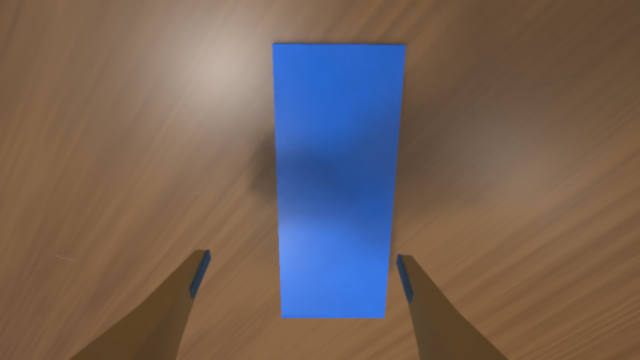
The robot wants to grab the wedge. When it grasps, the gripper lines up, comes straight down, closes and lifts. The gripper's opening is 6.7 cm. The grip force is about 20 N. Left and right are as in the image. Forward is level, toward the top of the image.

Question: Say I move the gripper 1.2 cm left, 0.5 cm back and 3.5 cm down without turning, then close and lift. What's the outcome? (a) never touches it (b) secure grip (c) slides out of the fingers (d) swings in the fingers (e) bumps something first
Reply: e

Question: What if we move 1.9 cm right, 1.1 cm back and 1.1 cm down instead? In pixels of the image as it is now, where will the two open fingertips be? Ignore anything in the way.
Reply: [270, 255] and [434, 259]

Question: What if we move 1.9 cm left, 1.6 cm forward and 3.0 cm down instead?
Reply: [179, 175] and [341, 179]

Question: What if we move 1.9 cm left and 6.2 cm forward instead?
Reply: [99, 74] and [352, 83]

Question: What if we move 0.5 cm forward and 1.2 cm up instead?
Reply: [197, 267] and [405, 272]

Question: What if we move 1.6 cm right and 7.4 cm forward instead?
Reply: [224, 24] and [493, 34]
